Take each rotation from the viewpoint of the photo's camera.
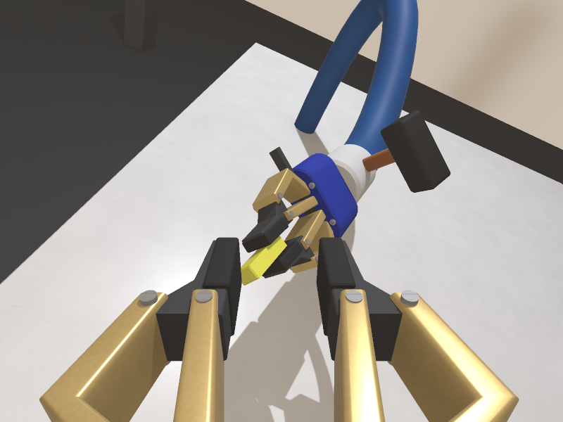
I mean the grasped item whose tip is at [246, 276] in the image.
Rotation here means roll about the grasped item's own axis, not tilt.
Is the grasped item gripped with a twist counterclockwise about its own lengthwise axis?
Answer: yes
